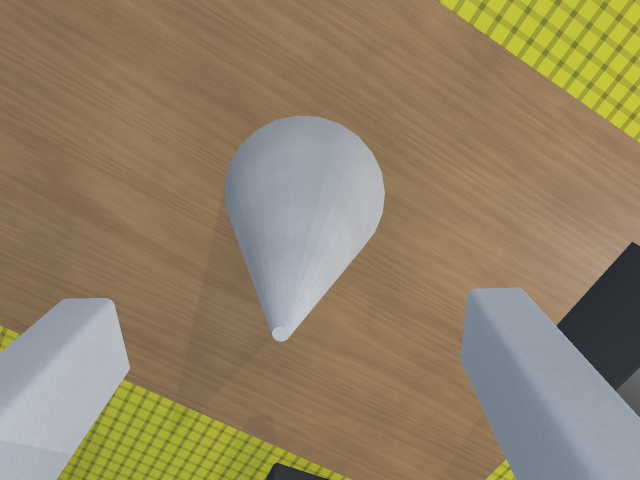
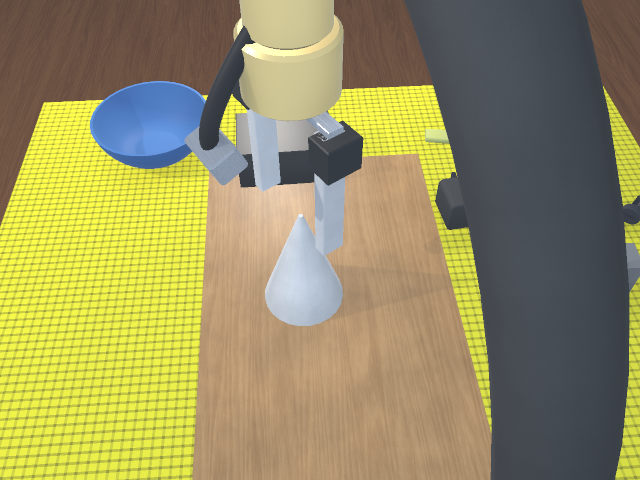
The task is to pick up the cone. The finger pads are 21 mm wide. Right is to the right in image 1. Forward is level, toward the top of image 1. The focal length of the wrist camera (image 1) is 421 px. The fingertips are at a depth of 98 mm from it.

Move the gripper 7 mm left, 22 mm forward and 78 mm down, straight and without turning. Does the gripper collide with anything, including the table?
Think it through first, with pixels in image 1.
Path of the gripper's tip: (291, 331) to (288, 167)
Height above the table: 118 mm to 39 mm
Nothing is in the way.
Answer: No

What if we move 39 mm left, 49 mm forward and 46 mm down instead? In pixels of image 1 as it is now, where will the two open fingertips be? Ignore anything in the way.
(31, 103) and (299, 92)

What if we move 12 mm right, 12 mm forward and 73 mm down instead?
(234, 198) and (440, 192)

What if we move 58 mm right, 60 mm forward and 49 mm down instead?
(361, 64) and (639, 53)

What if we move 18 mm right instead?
(199, 335) and (541, 328)

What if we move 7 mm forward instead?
(117, 307) and (467, 299)

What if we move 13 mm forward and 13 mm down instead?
(137, 260) and (454, 251)

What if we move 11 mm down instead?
(141, 311) and (450, 304)

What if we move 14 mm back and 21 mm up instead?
(89, 452) and (485, 446)
